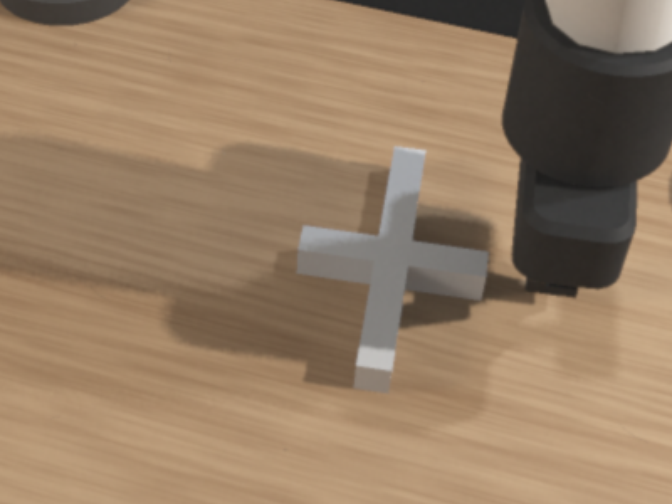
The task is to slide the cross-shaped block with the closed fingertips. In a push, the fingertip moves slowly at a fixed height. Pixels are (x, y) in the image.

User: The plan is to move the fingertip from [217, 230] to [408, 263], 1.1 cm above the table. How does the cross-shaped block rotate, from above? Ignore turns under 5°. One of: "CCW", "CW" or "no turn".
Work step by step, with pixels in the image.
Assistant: In the image, it goes mostly right.
The center of mass is at [391, 262].
The push's line passes through the center of mass.
Pushing right, through the center of mass, slides it with almost no turn.
Answer: no turn
